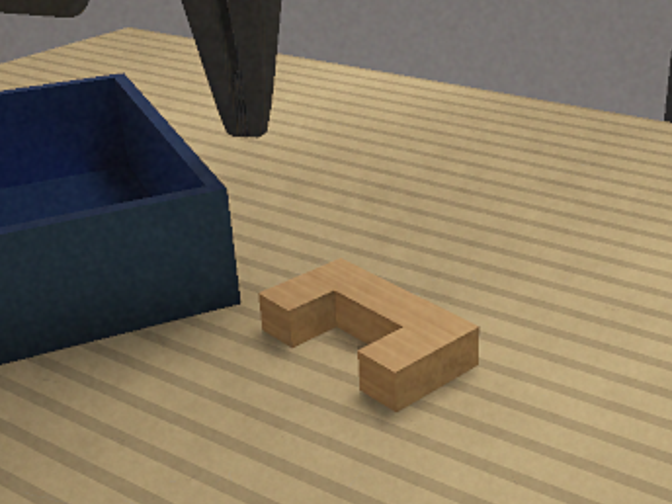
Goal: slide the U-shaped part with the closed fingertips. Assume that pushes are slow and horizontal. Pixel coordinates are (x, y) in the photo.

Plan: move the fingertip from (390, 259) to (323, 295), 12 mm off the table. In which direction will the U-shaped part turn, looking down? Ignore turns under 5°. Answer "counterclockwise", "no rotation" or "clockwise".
counterclockwise
